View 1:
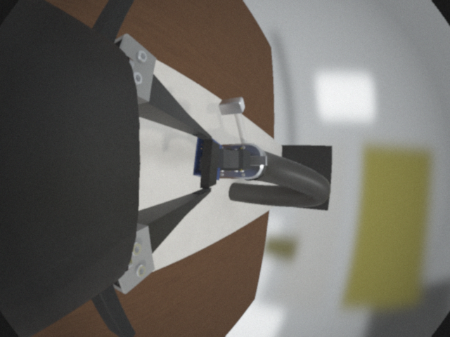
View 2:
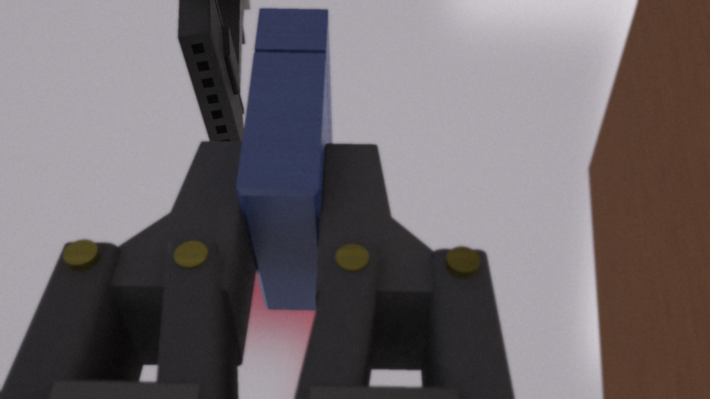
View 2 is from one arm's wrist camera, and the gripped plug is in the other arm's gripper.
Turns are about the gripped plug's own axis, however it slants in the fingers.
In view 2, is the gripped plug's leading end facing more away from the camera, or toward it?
Toward
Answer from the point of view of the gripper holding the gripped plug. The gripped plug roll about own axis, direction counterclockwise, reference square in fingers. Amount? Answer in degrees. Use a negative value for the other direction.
-5
